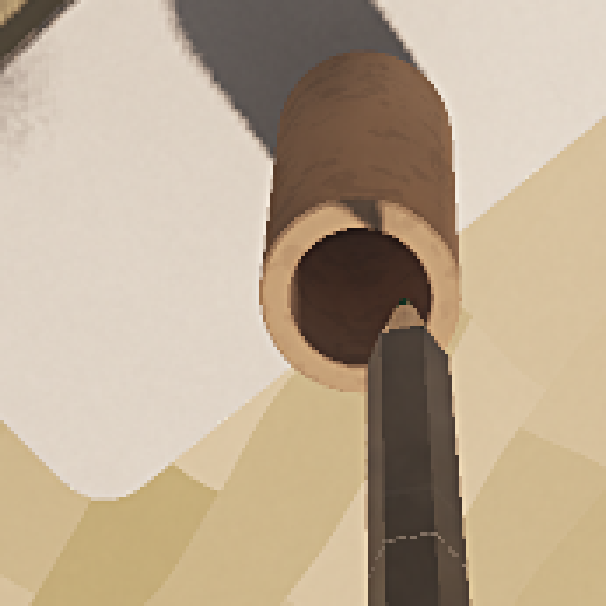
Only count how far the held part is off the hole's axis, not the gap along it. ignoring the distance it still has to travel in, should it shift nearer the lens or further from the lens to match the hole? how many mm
further from the lens, 3.7 mm
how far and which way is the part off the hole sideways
4.4 mm right
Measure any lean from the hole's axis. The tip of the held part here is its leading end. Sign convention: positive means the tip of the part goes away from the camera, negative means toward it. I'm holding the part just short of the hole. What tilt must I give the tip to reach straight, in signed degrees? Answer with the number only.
-2
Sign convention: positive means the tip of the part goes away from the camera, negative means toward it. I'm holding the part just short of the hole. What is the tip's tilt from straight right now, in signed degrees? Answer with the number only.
2
